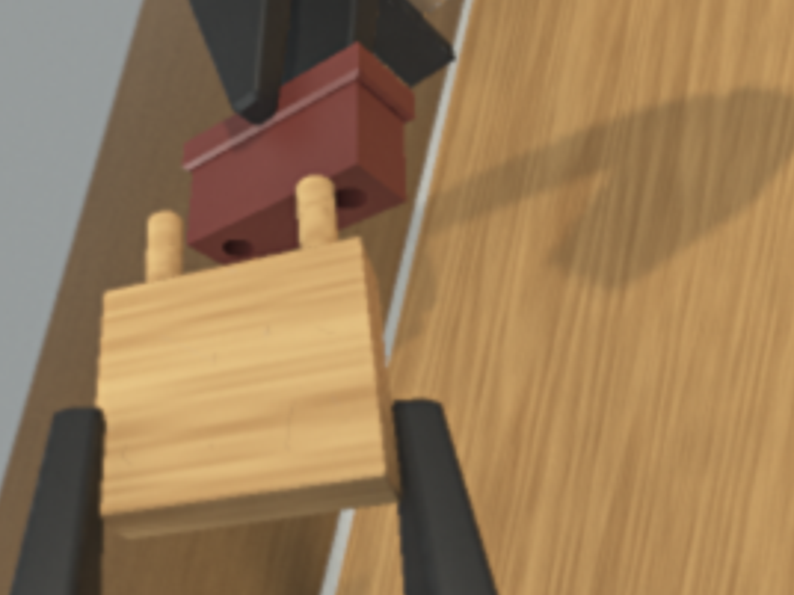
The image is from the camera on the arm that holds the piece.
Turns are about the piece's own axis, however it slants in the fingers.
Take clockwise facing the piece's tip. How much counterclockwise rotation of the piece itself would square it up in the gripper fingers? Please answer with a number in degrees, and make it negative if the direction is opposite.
19
